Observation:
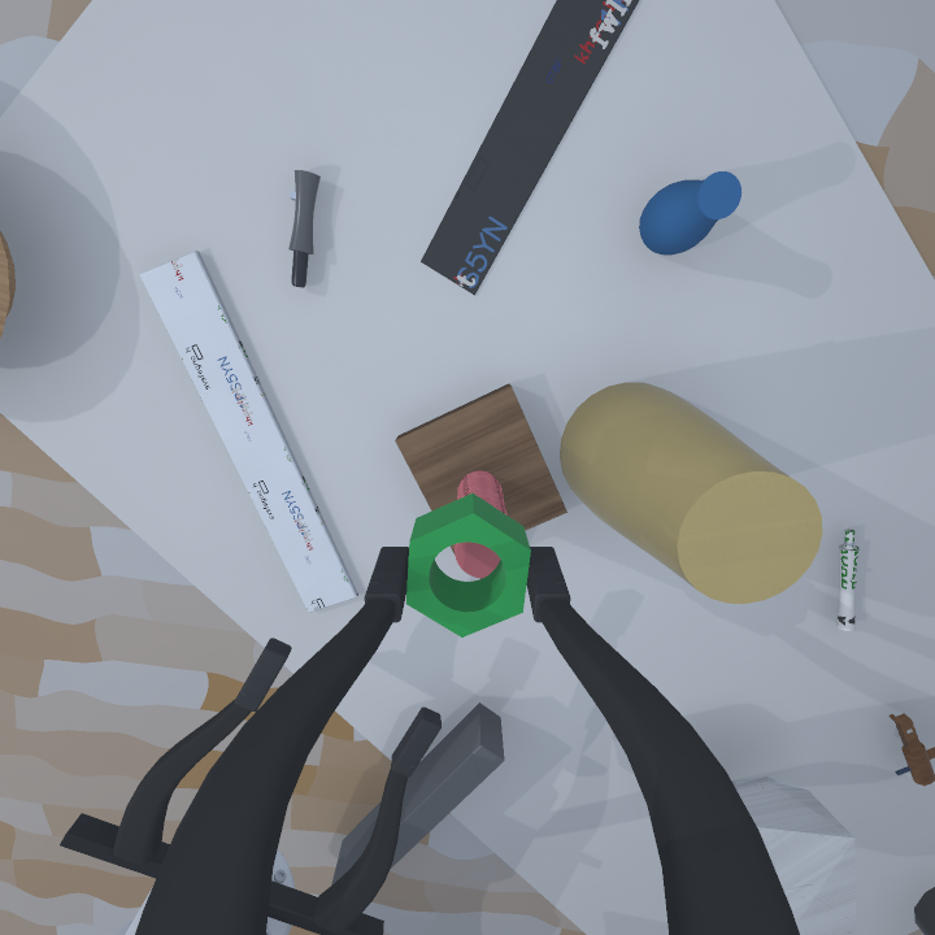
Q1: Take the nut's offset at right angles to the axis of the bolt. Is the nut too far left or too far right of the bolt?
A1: left
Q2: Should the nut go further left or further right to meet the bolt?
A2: right
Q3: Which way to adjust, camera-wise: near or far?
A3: Far.
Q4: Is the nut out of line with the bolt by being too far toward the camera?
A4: Yes
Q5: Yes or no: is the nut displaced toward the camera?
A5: Yes
